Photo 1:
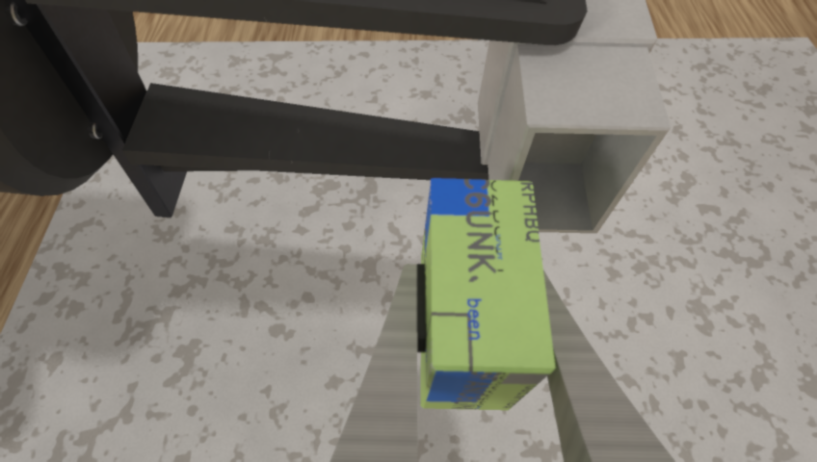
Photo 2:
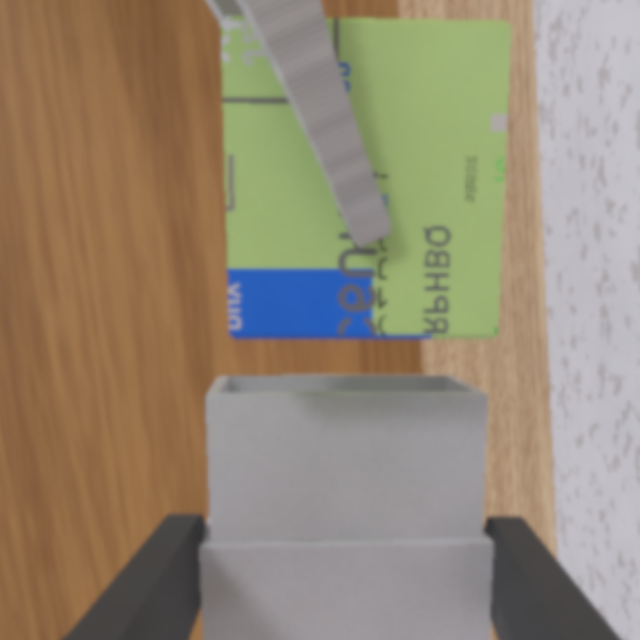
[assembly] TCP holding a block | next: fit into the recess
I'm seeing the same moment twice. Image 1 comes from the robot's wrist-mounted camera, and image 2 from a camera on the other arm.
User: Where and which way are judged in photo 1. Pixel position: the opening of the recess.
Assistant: (568, 188)
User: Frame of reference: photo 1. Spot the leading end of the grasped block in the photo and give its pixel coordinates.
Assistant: (469, 221)
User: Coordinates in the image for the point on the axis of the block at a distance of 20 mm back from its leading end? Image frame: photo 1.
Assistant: (473, 314)
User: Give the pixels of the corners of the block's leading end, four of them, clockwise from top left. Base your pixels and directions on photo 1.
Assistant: (433, 178), (527, 181), (496, 255), (423, 253)
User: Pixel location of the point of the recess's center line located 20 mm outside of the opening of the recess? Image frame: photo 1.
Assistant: (581, 274)
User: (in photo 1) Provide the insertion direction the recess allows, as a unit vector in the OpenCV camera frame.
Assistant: [0.02, -0.87, 0.49]
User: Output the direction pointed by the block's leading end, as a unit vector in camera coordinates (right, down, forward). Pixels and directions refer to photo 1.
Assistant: [0.02, -0.87, 0.49]
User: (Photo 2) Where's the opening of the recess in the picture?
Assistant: (342, 383)
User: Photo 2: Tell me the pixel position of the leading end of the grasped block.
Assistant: (359, 335)
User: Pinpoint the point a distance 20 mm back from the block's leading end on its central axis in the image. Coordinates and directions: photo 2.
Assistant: (360, 168)
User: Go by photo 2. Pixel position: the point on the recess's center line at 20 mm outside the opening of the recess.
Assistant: (342, 246)
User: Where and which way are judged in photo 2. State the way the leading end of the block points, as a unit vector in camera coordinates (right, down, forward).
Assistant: [0.00, 0.97, 0.25]
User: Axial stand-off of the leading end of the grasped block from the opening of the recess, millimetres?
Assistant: 8 mm
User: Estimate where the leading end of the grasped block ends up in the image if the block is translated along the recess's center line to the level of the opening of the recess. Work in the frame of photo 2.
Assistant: (358, 400)
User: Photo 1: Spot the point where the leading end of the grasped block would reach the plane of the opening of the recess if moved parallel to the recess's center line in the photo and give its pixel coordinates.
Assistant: (467, 188)
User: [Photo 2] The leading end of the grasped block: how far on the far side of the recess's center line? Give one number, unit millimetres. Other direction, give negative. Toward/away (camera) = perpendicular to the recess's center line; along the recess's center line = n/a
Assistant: -21
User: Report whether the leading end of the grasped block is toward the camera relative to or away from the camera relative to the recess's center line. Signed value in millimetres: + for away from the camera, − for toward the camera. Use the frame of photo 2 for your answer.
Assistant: -21
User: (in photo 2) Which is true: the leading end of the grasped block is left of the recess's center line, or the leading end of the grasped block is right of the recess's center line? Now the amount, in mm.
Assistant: 2 mm right
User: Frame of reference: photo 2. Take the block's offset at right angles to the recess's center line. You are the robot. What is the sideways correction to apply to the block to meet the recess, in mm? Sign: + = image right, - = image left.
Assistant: -2 mm
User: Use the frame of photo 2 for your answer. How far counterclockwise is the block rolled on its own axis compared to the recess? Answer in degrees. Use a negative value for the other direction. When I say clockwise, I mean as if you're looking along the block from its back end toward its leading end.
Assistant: -1
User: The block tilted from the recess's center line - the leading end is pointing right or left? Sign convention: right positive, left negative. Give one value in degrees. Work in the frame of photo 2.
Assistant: 0
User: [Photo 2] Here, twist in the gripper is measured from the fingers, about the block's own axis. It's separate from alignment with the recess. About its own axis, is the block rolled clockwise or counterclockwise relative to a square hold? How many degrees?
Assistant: 1 degree clockwise
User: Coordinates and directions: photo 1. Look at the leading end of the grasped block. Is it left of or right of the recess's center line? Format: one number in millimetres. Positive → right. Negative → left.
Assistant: -21
